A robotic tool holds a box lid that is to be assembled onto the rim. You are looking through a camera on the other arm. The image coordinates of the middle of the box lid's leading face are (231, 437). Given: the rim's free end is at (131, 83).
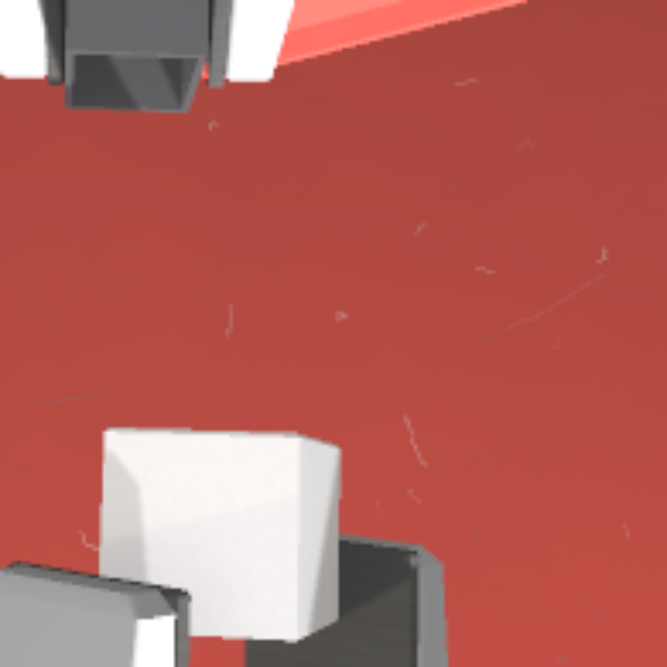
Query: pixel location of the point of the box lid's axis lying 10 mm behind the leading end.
(228, 565)
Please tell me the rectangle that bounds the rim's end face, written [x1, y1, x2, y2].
[64, 49, 208, 113]
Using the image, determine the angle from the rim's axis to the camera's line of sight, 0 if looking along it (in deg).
78°
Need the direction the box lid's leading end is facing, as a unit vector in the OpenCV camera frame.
[0.04, -0.97, 0.24]
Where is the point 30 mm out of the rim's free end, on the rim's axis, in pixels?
(118, 446)
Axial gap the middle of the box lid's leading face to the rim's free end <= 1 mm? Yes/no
No
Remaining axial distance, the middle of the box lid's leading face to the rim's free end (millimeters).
29.0 mm
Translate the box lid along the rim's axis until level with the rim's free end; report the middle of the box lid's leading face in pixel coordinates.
(238, 88)
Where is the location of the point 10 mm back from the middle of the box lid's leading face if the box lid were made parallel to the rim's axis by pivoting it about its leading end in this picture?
(228, 565)
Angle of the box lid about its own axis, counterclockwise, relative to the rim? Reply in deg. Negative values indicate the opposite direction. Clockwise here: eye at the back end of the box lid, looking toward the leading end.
+15
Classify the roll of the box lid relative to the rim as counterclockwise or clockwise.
Counterclockwise
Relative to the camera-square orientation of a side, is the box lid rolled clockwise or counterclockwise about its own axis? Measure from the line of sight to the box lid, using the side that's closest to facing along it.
Counterclockwise
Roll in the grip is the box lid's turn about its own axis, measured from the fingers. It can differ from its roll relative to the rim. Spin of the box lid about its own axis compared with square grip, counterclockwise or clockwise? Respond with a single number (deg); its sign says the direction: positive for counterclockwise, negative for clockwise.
-28
